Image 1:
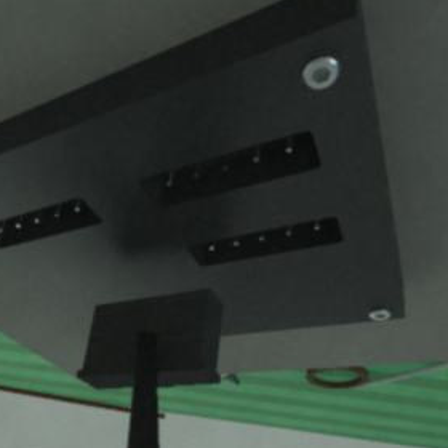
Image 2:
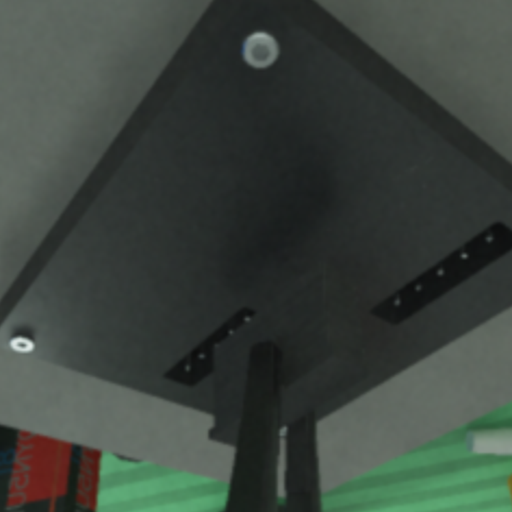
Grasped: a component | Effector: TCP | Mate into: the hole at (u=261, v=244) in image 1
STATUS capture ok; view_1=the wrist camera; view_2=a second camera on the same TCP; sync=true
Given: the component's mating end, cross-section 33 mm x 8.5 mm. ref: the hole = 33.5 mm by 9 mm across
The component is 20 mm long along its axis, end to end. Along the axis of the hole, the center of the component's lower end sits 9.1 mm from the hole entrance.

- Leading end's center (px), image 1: (156, 304)
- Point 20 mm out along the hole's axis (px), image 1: (255, 324)
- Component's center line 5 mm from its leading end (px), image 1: (154, 322)
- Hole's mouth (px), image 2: (216, 350)
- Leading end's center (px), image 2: (279, 315)
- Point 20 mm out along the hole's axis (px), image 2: (216, 428)
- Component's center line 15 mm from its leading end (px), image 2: (283, 382)
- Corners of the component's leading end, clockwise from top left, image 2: (211, 348), (321, 259), (355, 278), (245, 361)
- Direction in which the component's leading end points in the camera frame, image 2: [-0.05, -0.86, 0.51]
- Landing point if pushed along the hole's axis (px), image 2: (276, 278)
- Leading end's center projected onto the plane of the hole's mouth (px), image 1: (161, 274)
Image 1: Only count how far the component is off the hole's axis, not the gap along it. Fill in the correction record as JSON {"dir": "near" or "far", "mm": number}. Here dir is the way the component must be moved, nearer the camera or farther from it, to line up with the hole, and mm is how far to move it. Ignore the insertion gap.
{"dir": "near", "mm": 16.3}
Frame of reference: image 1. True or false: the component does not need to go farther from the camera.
True
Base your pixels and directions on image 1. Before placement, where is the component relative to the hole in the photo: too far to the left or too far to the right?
It's too far to the left.
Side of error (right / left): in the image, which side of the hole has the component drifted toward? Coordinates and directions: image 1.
Left
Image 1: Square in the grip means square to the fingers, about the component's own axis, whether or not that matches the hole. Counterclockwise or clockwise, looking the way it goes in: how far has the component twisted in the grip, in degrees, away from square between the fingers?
counterclockwise, 29 degrees
